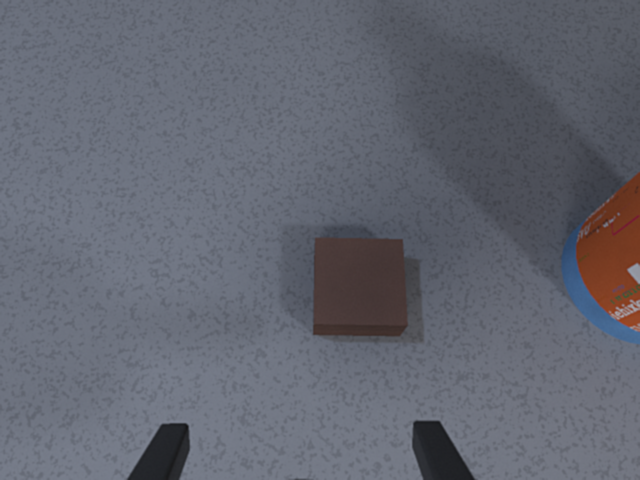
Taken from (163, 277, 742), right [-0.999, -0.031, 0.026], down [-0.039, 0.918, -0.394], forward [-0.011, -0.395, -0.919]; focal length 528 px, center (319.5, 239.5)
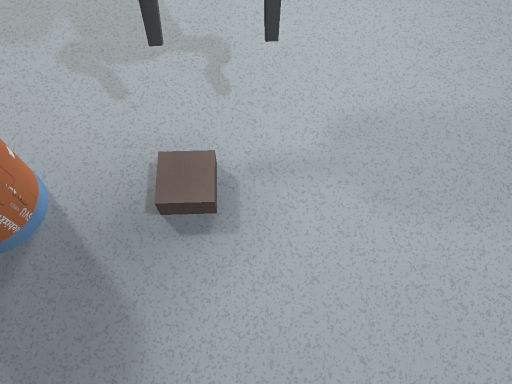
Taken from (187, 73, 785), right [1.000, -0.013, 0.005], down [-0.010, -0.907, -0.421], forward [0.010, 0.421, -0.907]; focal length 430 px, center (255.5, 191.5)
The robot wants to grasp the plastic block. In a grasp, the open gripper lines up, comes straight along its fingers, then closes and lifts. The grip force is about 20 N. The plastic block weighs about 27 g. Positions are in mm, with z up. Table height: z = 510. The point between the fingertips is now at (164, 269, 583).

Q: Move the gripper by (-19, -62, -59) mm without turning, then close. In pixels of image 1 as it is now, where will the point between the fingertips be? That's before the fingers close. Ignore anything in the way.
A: (352, 293)

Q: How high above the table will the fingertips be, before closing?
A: 14 mm

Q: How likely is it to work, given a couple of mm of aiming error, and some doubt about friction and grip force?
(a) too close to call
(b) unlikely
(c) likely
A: c
